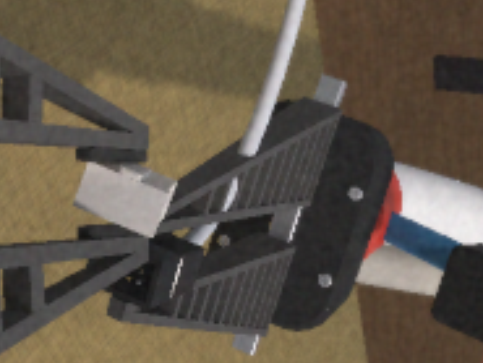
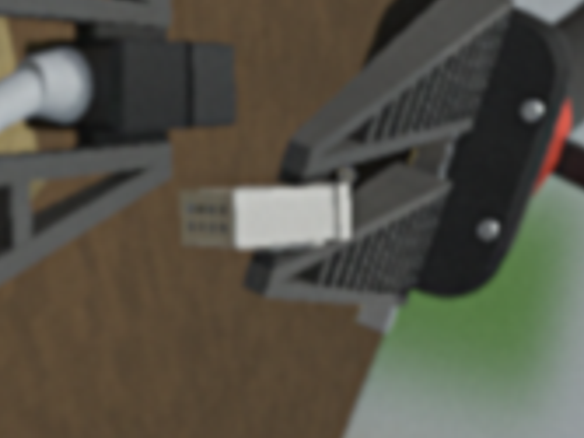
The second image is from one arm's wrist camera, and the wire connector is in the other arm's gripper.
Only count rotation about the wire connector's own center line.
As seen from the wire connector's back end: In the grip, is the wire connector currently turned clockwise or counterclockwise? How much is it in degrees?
Clockwise, 22°
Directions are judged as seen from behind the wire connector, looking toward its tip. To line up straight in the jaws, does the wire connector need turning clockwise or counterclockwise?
Counterclockwise
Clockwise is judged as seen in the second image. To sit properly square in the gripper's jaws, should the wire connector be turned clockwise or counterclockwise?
Clockwise
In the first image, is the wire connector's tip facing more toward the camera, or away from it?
Away
